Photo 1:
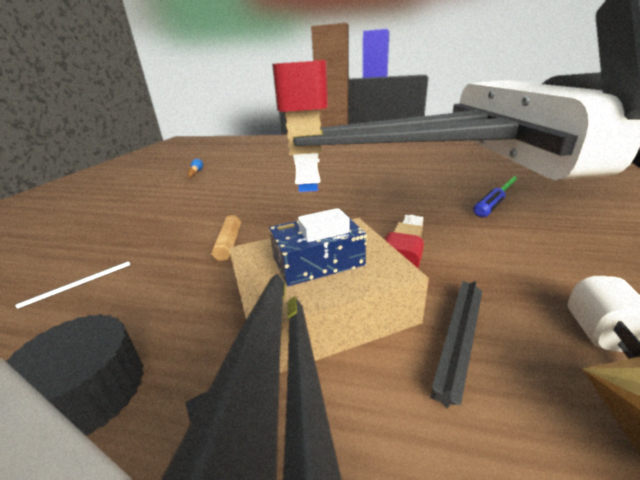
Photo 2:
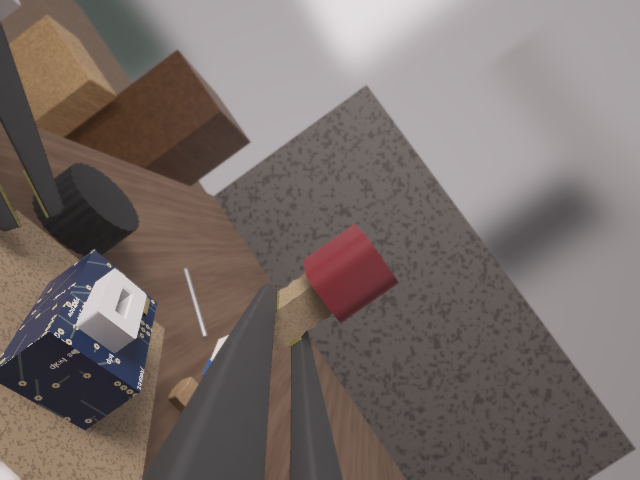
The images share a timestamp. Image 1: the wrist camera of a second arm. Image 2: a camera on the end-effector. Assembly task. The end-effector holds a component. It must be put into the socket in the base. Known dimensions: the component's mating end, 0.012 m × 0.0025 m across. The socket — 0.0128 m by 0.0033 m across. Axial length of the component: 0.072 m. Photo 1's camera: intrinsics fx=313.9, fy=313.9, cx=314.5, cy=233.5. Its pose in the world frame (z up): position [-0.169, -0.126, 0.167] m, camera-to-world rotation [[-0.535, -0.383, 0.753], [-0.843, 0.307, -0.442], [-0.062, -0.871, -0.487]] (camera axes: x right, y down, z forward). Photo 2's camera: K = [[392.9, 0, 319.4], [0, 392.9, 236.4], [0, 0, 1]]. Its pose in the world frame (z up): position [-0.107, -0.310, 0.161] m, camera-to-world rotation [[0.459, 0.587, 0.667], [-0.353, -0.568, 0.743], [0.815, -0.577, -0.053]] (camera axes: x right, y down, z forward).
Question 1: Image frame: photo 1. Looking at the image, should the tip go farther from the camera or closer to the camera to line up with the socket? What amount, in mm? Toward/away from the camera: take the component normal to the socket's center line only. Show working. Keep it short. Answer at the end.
Photo 1: tip at (308, 190), socket at (323, 218)
Photo 2: tip at (207, 369), socket at (124, 301)
Let g be the gap along the axis, d the offset away from photo 1's camera, and s the offset to the right in photo 1
s ≈ -7.6 mm
In photo 1 it looks 18.0 mm out along the axis: 0.9 g + 0.44 d + 0.01 s = 18.0
In photo 2 it looks 36.2 mm across the axis (down is positive): 1.0 d + 0.04 s = 36.2
Solving: g = 2.2 mm, d = 36.5 mm
Answer: Closer, 36.5 mm
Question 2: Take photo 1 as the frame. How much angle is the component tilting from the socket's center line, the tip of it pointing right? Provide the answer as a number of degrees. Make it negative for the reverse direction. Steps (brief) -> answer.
Tip at (308, 190)
50 mm back along its center line: (302, 106)
If it were straight, that would be at (301, 106)
The difference has a component of 0.4 px right
At about 1.78 px/mm, that's 0.4 / 1.78 = 0.2 mm
Its back end leans asin(0.2 / 50) = 0° that way
Answer: 0
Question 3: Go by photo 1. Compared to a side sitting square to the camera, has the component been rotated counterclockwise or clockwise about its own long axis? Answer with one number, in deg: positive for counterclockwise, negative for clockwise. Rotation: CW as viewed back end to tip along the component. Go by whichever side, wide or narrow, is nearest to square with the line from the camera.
-1
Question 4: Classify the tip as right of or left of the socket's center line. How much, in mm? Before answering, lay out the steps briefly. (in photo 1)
Tip at (308, 190), socket at (323, 218)
Gap along the axis ≈ 2.2 mm
Pushed straight in, it lands at (308, 193)
Its miss has a component of 12.9 px left
Scale that way ≈ 1.69 px/mm
Offset = 12.9 / 1.69 = 7.6 mm
Answer: Left, 7.6 mm
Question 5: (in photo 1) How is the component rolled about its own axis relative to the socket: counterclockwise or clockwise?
Clockwise
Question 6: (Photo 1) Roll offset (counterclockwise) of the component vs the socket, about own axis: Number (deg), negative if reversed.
-18
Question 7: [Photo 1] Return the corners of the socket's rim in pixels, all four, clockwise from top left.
(311, 219), (333, 214), (335, 216), (313, 221)
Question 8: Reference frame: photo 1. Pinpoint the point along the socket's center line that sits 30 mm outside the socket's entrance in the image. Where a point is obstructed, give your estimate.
(320, 163)
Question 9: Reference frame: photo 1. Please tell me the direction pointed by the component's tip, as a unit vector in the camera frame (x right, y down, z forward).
[0.06, 0.87, 0.49]
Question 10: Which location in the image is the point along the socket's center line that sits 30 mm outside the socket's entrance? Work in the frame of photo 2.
(200, 247)
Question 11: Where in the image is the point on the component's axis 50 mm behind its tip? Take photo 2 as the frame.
(322, 288)
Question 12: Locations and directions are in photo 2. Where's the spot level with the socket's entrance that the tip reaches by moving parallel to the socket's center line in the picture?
(202, 372)
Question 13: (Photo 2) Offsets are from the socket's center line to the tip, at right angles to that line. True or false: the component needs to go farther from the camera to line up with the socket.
False
